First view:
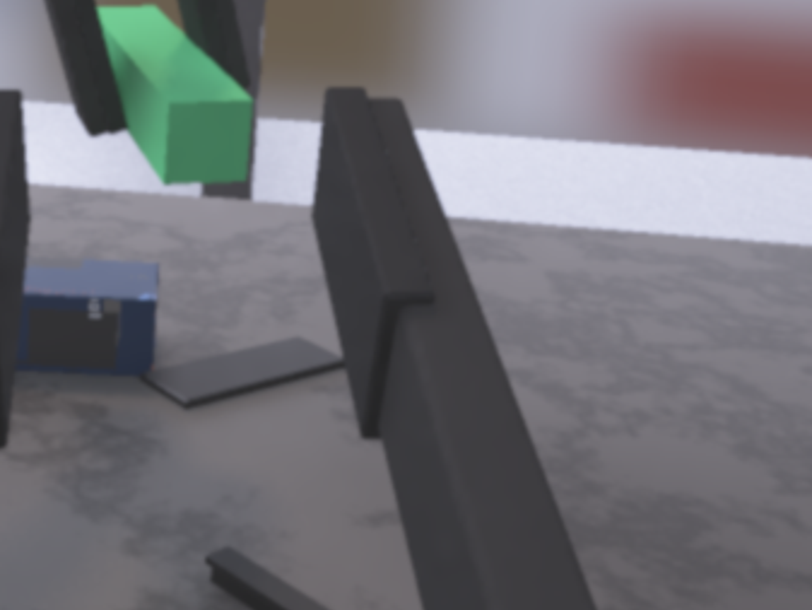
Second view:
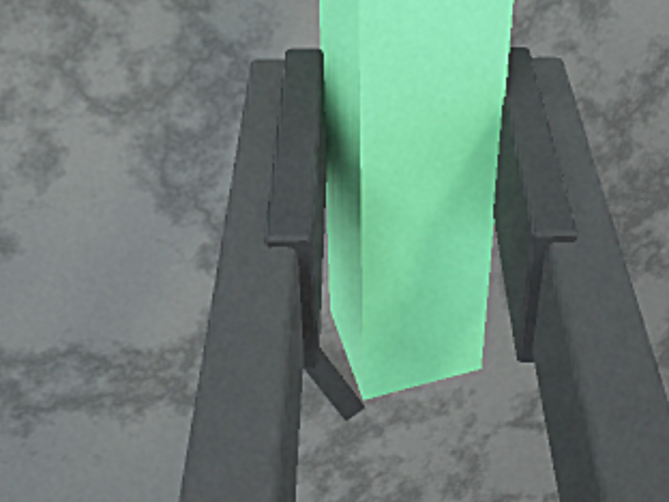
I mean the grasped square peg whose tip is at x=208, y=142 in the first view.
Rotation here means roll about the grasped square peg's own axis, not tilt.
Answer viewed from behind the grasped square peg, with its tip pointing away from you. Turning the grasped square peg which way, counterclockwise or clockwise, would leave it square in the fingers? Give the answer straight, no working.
clockwise
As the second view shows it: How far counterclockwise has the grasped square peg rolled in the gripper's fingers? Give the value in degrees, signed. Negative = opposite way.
16
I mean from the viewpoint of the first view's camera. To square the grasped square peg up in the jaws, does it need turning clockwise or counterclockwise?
counterclockwise
